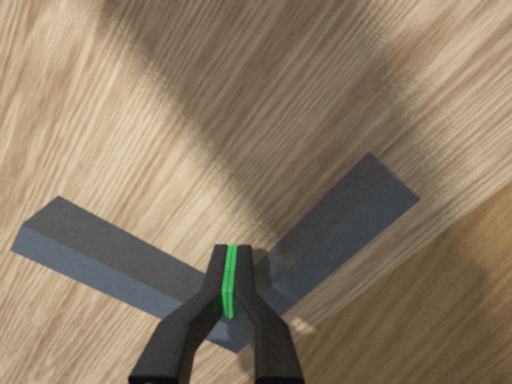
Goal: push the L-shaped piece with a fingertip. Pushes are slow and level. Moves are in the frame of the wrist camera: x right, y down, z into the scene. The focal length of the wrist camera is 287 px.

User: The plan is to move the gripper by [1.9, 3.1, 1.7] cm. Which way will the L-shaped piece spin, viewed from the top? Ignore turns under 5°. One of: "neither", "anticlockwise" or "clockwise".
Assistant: clockwise
